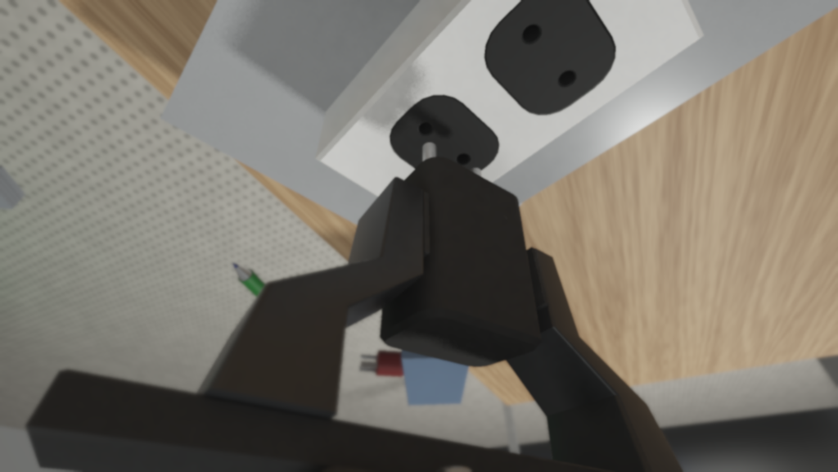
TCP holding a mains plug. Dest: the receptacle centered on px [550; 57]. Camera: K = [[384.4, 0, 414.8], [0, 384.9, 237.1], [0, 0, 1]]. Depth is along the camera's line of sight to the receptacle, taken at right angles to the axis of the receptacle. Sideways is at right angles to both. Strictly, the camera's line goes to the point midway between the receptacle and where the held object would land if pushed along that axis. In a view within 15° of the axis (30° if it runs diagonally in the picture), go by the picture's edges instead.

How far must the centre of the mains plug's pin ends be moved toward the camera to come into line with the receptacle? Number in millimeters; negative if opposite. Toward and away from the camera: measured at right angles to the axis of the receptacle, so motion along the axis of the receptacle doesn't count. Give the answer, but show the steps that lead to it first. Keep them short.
Tip at (452, 159), receptacle at (550, 57)
Gap along the axis ≈ 9.7 mm
Pushed straight in, it lands at (450, 141)
Its miss has a component of 45.0 px away from the camera
Scale that way ≈ 2.72 px/mm
Offset = 45.0 / 2.72 = 16.5 mm
So: +16.5

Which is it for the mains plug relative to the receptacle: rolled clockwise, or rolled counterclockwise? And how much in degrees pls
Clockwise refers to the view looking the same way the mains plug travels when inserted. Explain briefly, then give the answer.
Across its tip, its midline runs from (424, 143) to (479, 174)
Matched to the receptacle, that would run from (427, 140) to (475, 176)
So it's rolled about 9° counterclockwise
So: counterclockwise, 9°

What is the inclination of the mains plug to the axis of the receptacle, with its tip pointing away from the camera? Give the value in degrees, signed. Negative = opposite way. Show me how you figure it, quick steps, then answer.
Tip at (452, 159)
50 mm back along its center line: (458, 298)
If it were straight, that would be at (469, 290)
The difference has a component of 6.0 px away from the camera
At about 2.19 px/mm, that's 6.0 / 2.19 = 2.7 mm
Its rear end leans asin(2.7 / 50) = 3° that way, so its tip points toward the camera
So: -3

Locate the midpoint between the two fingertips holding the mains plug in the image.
(460, 240)

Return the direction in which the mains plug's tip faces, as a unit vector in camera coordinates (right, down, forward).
[0.03, -0.82, 0.57]

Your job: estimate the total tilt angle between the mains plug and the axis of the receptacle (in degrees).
5°
